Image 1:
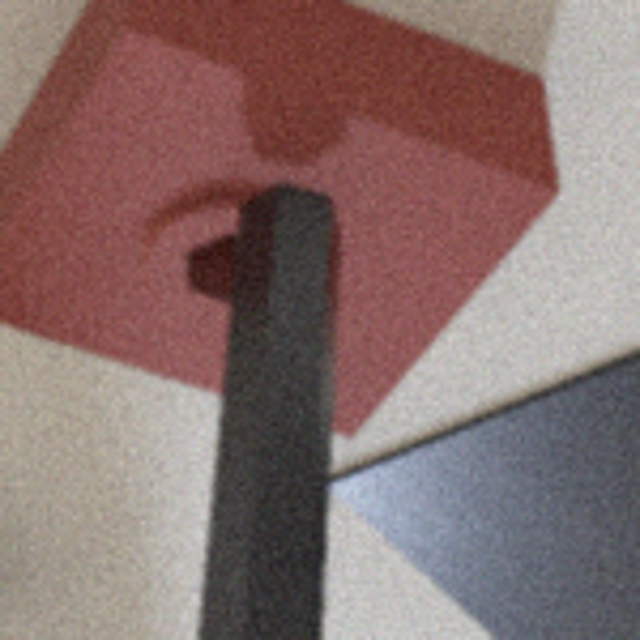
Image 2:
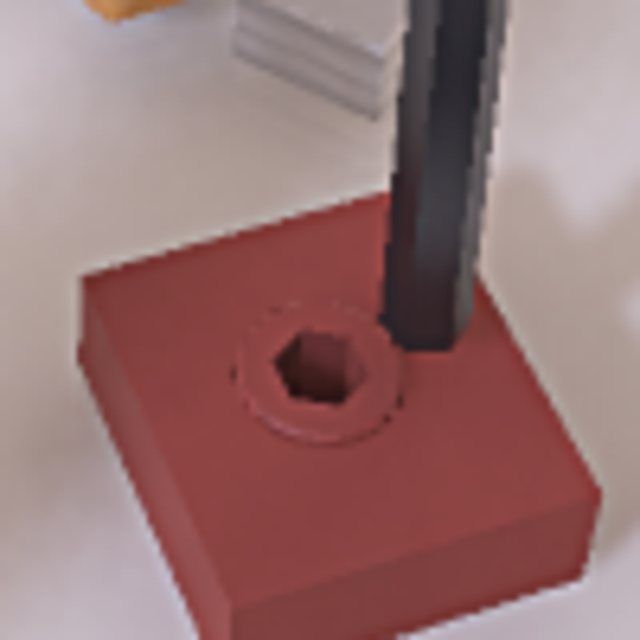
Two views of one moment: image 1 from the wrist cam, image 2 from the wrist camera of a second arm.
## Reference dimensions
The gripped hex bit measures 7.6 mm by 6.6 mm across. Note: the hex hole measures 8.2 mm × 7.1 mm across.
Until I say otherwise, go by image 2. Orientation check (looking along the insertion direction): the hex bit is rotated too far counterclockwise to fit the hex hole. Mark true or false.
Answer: True
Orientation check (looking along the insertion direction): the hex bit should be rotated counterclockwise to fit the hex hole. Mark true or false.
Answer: False
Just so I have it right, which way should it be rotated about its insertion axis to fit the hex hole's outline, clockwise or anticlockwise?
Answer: Clockwise
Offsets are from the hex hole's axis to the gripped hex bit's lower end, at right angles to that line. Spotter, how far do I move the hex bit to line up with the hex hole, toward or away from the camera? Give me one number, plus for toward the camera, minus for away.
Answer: +4.4 mm
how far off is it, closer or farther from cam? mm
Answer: farther, 4.4 mm
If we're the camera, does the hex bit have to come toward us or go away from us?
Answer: toward us
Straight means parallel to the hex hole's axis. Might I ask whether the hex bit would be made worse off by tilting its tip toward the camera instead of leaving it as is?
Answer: Yes
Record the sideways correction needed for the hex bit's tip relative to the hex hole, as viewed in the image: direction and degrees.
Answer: Left, 2°
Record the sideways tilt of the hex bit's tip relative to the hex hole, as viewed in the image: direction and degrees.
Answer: Right, 2°
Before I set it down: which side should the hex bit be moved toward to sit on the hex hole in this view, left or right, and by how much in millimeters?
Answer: Left, 7.9 millimeters
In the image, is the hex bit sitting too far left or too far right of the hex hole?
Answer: Right
